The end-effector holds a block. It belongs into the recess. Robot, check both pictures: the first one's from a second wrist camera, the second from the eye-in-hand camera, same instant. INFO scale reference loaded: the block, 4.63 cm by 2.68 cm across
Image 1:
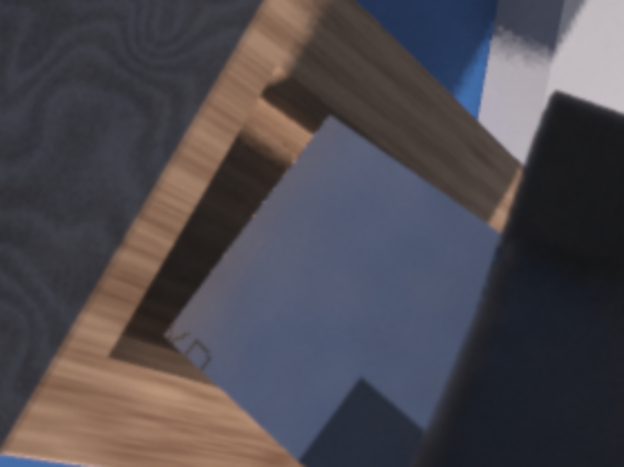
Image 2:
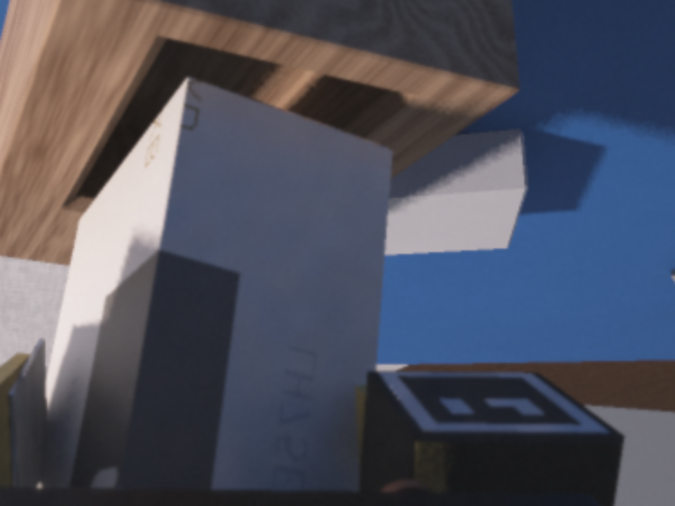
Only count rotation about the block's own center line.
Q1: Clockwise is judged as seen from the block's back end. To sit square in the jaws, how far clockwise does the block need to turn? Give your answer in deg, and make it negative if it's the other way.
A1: -21
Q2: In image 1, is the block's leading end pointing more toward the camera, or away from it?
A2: Away
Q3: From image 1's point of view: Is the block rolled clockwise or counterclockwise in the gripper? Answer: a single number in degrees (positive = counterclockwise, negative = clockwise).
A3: -21
